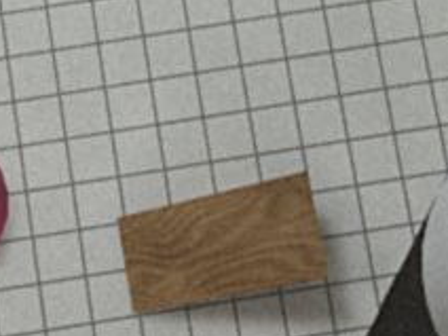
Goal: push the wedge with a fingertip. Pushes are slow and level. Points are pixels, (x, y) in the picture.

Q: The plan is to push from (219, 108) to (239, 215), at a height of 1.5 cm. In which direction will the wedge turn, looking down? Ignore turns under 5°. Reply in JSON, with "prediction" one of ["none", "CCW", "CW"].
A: {"prediction": "none"}

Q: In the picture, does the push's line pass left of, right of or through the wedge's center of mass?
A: Through it

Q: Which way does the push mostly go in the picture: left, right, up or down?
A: down
